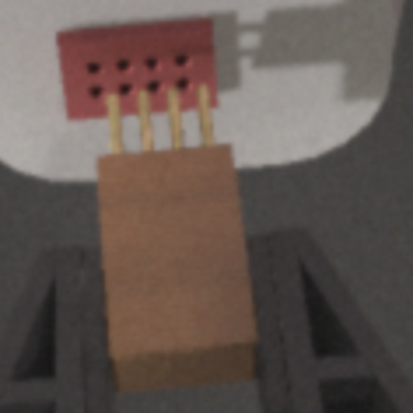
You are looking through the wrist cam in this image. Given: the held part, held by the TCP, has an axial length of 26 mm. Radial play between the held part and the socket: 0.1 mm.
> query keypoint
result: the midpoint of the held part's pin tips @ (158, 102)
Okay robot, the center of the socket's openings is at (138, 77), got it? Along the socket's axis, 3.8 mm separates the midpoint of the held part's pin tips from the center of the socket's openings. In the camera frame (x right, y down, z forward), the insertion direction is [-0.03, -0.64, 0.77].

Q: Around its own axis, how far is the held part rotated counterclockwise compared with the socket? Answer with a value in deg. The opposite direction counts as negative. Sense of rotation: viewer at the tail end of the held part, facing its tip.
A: -0.5

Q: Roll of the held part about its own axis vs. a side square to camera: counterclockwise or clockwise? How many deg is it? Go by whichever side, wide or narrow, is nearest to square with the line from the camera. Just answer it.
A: Clockwise, 0.8°

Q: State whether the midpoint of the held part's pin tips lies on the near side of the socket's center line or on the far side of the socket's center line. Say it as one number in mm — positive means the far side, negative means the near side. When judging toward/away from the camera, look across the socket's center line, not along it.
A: -0.1

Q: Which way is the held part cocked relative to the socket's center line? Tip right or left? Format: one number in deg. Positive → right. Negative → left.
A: -1.3

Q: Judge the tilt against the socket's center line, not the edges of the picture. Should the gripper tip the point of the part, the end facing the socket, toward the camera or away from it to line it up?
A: Away from it

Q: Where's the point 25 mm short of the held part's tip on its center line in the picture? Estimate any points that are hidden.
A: (184, 360)

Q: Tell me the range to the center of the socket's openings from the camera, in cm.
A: 15.1 cm

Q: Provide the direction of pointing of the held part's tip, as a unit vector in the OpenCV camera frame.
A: [-0.07, -0.82, 0.57]

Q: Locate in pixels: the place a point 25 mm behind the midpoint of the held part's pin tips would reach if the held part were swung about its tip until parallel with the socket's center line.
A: (173, 308)

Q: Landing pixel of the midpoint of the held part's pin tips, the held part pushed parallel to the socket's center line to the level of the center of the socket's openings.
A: (156, 75)

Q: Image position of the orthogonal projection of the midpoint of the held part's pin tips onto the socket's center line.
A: (140, 104)
